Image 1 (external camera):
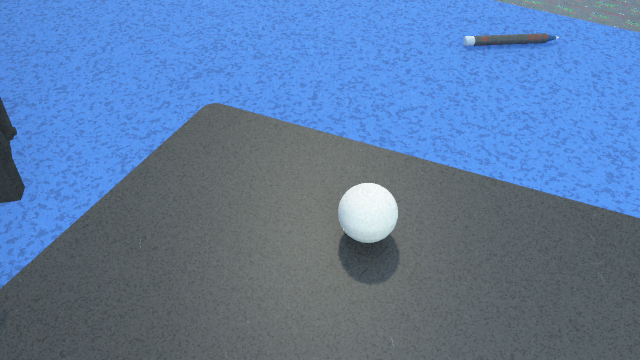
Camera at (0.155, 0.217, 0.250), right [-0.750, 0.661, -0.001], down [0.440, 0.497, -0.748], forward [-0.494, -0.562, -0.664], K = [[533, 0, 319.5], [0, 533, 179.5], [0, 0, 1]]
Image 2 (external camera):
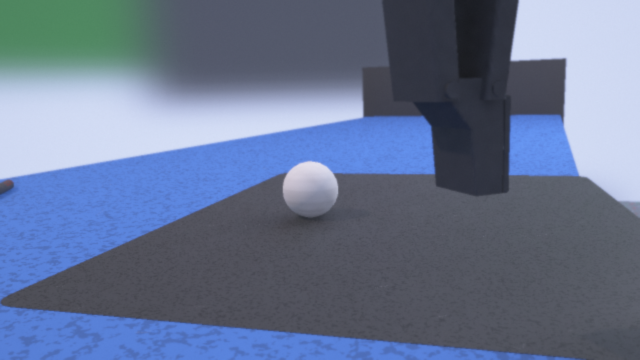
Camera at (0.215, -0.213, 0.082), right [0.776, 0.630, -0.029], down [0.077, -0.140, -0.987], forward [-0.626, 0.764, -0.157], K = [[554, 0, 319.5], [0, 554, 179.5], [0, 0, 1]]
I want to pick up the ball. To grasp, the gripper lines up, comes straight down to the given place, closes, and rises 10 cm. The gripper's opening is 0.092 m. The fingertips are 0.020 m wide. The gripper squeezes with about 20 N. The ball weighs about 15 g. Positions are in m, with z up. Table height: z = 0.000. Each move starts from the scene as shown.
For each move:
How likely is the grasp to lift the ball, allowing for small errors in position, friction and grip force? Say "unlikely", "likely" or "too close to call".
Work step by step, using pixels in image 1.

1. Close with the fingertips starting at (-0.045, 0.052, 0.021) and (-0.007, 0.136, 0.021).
Open fingertips: (384, 182) and (450, 295)
Their height above the table: 0.021 m
Way in: clear.
The fingers overlap it by 0.013 m from their tips.
They only catch its edge, so the first finger pushes it aside.
Answer: unlikely

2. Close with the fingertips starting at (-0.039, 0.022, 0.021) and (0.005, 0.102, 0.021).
Open fingertips: (345, 163) and (387, 269)
Their height above the table: 0.021 m
Way in: clear.
The fingers overlap it by 0.016 m from their tips.
Width at the pads: 0.034 m
Once gripped, the pads press on it about 10° from head-on.
Weight: about 15 g
Center of mass: (367, 212), 0.003 m horizontally from the middle of where it's gripped
The pads can hold that.
Answer: likely

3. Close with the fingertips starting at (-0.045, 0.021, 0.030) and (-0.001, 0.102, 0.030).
Open fingertips: (351, 148) and (396, 251)
Their height above the table: 0.030 m
Way in: clear.
The fingers overlap it by 0.006 m from their tips.
They meet a corner or a slope.
That's too steep for friction to hold.
Answer: unlikely

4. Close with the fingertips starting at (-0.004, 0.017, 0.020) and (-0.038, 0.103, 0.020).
Open fingertips: (300, 185) and (438, 232)
Their height above the table: 0.020 m
Way in: clear.
The fingers overlap it by 0.017 m from their tips.
Width at the pads: 0.035 m
Once gripped, the pads press on it about 10° from head-on.
Weight: about 15 g
Center of mass: (367, 212), 0.002 m horizontally from the middle of where it's gripped
The pads can hold that.
Answer: likely

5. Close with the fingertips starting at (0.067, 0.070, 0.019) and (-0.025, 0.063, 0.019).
Open fingertips: (261, 296) and (373, 207)
Their height above the table: 0.019 m
Way in: a finger hits the ball at (376, 187).
Answer: unlikely

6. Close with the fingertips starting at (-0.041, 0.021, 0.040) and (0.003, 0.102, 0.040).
Open fingertips: (347, 138) and (392, 242)
Their height above the table: 0.040 m
Way in: clear.
Between the pads: nothing. They close 0.004 m short of it.
Answer: unlikely
